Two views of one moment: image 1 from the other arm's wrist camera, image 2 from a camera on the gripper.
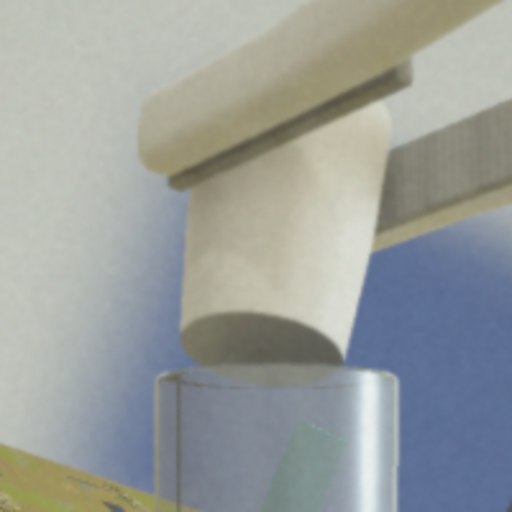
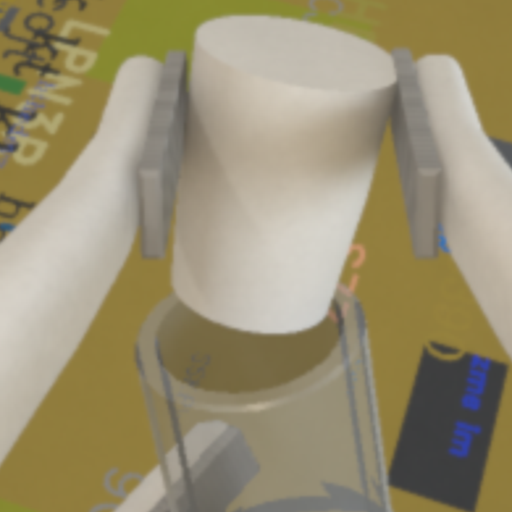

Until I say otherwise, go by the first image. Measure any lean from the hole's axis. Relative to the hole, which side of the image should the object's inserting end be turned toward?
Right
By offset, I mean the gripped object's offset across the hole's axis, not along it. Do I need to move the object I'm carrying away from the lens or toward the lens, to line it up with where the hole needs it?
I need to move it toward the lens.
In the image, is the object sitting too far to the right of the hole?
No
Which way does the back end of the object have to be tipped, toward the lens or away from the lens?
Toward the lens
